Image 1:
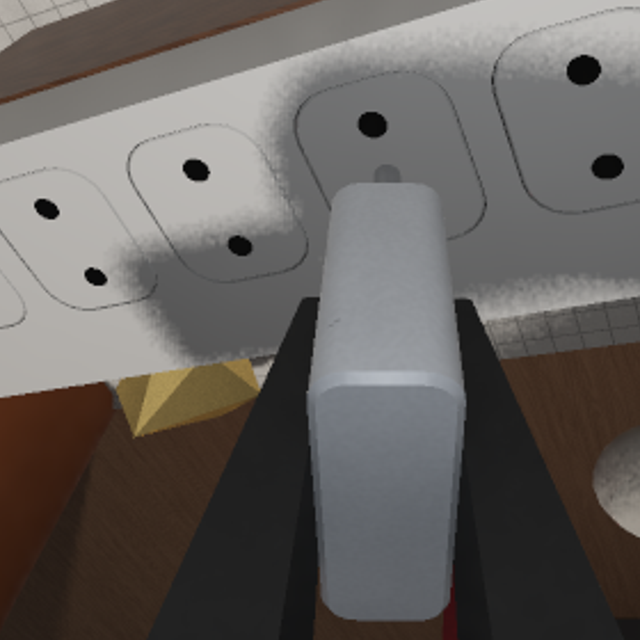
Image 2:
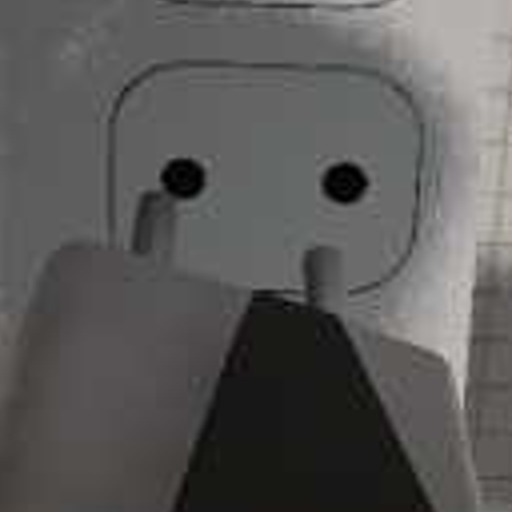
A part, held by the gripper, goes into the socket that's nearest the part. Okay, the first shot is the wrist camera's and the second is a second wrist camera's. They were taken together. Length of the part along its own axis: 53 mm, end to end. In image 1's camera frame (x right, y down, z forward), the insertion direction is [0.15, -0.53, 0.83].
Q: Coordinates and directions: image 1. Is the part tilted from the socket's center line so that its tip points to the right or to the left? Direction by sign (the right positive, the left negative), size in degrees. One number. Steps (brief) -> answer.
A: Tip at (386, 223)
50 mm back along its center line: (386, 494)
If it were straight, that would be at (327, 505)
The difference has a component of 54.3 px to the right
At about 9.35 px/mm, that's 54.3 / 9.35 = 5.8 mm
Its rear end leans asin(5.8 / 50) = 7° that way, so its tip points to the left
Answer: -7
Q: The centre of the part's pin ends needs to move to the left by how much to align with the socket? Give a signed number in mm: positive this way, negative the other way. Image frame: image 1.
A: 1.3
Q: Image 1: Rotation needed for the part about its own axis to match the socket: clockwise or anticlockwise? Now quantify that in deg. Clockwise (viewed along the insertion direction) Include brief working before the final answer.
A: Across its tip, its midline runs from (374, 223) to (399, 223)
Matched to the socket, that would run from (375, 226) to (398, 219)
So it's rolled about 20° clockwise
Answer: Anticlockwise, 20°
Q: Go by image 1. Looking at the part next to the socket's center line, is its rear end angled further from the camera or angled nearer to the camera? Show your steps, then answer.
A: Tip at (386, 223)
50 mm back along its center line: (386, 494)
If it were straight, that would be at (327, 505)
The difference has a component of 19.8 px nearer to the camera
At about 5.32 px/mm, that's 19.8 / 5.32 = 3.7 mm
Its rear end leans asin(3.7 / 50) = 4° that way, so its tip points further from the camera
Answer: Nearer
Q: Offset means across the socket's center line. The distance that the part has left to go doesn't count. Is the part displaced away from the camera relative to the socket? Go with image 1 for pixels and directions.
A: Yes
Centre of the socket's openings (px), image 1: (391, 168)
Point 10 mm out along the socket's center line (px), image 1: (383, 201)
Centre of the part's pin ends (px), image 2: (240, 231)
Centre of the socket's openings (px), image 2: (264, 181)
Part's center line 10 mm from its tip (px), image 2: (240, 291)
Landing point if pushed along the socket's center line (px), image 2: (242, 180)
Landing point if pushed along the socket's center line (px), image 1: (396, 180)
